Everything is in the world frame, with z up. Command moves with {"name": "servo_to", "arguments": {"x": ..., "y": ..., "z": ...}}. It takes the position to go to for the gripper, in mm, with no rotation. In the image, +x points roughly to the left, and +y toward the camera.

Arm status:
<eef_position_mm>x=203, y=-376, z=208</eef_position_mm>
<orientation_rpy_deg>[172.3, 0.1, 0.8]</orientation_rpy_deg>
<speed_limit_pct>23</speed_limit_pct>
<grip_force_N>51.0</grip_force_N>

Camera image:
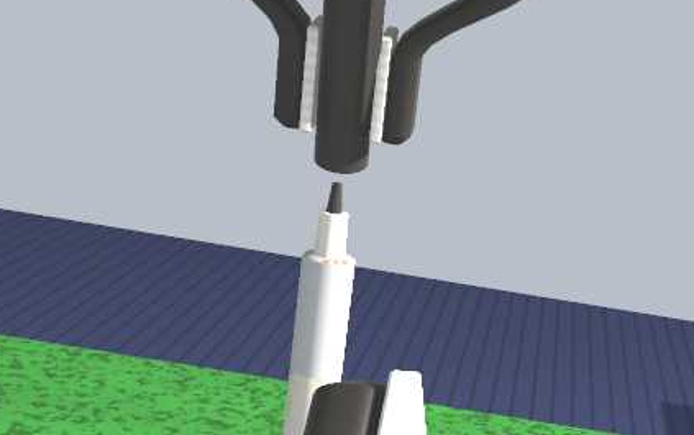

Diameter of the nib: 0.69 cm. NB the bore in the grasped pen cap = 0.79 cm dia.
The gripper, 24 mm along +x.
{"name": "servo_to", "arguments": {"x": 227, "y": -376, "z": 208}}
